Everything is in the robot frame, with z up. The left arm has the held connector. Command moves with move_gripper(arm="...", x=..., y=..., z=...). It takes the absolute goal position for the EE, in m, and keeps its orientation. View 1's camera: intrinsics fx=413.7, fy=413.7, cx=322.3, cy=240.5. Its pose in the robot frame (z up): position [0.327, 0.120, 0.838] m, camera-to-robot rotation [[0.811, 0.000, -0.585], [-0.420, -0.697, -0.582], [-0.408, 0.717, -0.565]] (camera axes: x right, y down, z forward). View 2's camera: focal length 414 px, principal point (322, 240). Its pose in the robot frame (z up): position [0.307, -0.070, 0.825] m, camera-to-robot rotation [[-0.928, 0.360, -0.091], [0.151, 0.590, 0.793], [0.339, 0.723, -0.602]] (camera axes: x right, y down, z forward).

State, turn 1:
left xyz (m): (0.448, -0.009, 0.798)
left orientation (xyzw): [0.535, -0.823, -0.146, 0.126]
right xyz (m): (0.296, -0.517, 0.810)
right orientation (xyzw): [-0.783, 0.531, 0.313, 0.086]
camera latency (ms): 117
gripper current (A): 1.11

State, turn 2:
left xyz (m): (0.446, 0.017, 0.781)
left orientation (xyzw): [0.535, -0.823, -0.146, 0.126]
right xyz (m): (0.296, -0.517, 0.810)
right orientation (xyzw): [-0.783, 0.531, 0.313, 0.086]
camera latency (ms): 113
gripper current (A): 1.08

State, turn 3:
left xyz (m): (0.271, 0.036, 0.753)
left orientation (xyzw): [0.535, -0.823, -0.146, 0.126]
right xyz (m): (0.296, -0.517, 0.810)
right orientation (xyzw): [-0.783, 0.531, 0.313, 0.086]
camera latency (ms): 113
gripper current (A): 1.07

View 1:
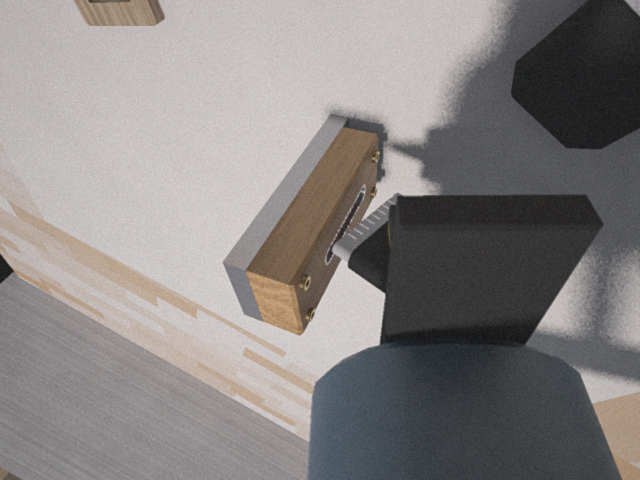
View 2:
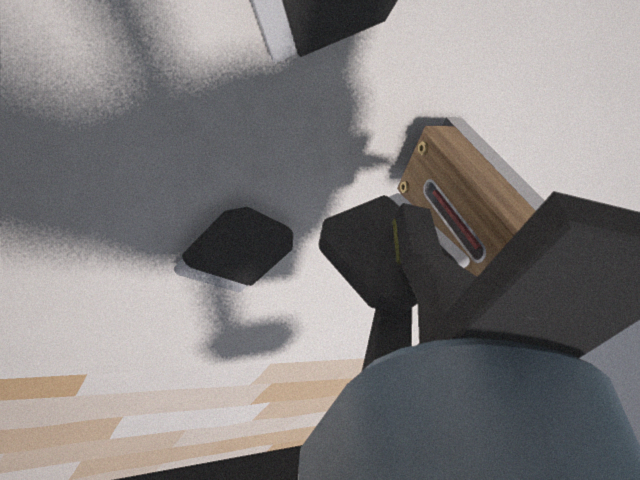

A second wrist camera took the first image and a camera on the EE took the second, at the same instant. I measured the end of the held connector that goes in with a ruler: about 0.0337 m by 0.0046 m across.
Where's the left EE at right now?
(0.271, 0.036, 0.753)
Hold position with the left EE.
move_gripper(arm="left", x=0.271, y=0.036, z=0.753)
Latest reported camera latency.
113 ms
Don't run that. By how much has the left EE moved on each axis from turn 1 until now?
(-0.177, 0.045, -0.045)
